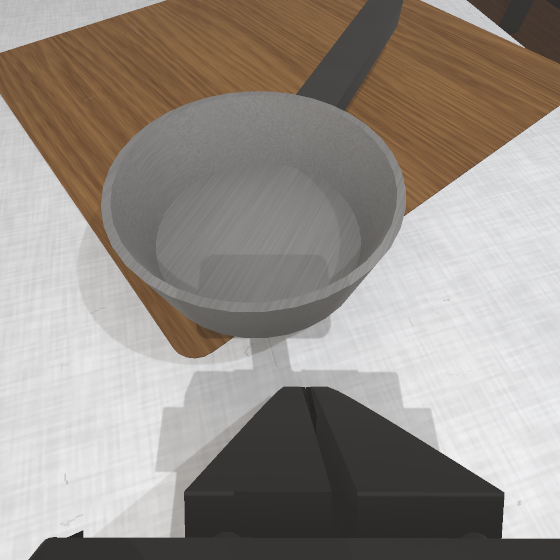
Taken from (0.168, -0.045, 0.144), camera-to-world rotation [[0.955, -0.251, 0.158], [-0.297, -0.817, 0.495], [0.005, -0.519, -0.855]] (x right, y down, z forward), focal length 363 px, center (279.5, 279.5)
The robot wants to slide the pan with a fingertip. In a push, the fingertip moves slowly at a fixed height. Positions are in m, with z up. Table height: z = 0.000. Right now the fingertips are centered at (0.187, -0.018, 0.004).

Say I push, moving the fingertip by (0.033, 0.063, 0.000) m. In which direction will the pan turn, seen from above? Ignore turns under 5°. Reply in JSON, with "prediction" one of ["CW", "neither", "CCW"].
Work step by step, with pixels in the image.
The push goes from (305, 403) to (327, 251).
In the image, it goes mostly up.
The center of mass is at (270, 199). Projected to the push's height, it's at (270, 214).
The push's line passes right of the center of mass.
Pushing up, right of the center of mass, turns it counterclockwise.
Answer: {"prediction": "CCW"}

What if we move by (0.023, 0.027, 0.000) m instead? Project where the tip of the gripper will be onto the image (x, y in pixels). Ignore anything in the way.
(335, 322)
